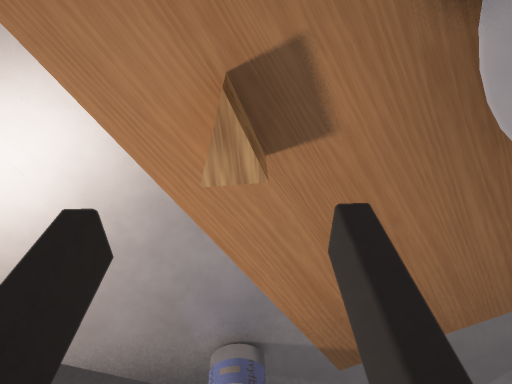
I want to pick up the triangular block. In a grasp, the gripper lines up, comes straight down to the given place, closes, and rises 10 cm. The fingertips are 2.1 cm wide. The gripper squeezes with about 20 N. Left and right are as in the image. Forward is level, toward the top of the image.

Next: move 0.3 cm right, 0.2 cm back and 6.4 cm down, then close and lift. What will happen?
A finger catches its edge, and pushes it aside.

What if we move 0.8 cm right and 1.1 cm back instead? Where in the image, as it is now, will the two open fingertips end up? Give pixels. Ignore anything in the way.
[138, 255] and [347, 251]

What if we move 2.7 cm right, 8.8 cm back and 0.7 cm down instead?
[212, 359] and [357, 354]
